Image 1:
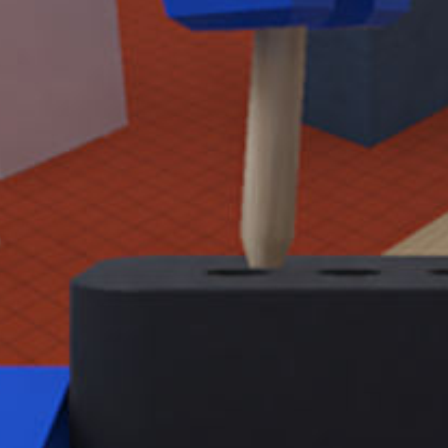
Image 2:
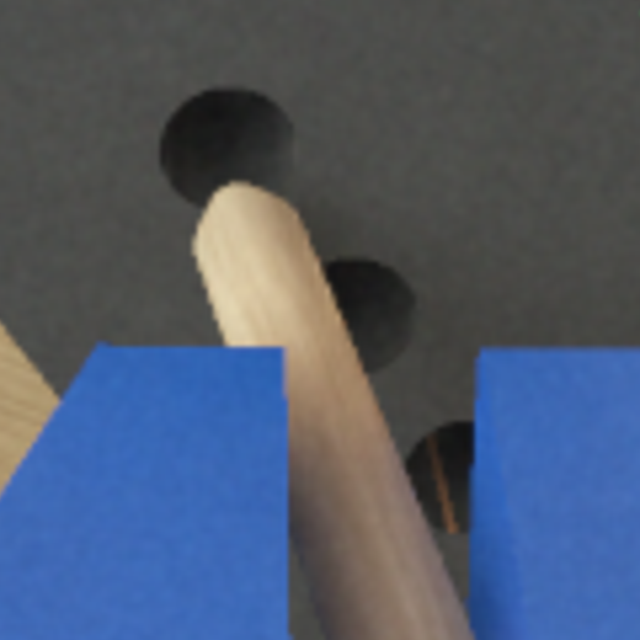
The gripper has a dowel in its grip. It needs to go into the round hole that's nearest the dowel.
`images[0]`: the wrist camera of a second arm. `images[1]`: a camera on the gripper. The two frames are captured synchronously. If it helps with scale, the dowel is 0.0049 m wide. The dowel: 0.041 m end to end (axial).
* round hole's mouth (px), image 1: [237, 272]
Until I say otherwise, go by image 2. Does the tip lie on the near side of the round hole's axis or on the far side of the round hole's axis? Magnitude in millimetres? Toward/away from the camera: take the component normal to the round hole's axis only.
3 mm to the far side
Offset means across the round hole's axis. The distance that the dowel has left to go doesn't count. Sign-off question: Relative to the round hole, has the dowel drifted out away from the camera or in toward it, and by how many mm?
Out away from the camera, 3 mm
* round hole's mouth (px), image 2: [228, 150]
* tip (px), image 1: [265, 267]
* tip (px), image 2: [238, 211]
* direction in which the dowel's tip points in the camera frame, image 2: [-0.18, -0.38, 0.91]
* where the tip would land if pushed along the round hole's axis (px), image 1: [265, 273]
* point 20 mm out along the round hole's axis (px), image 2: [259, 374]
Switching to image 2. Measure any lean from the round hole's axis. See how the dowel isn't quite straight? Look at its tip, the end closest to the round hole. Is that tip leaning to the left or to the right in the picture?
Left
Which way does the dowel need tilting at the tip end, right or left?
Right
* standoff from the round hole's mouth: 1 mm
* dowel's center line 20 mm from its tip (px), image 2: [325, 443]
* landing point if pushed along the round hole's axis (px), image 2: [237, 206]
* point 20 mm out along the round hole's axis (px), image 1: [237, 55]
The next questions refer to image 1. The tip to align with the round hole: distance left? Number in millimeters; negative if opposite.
+3
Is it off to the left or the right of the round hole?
right
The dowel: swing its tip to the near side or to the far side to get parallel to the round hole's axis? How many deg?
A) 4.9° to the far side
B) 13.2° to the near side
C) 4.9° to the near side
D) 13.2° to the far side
A
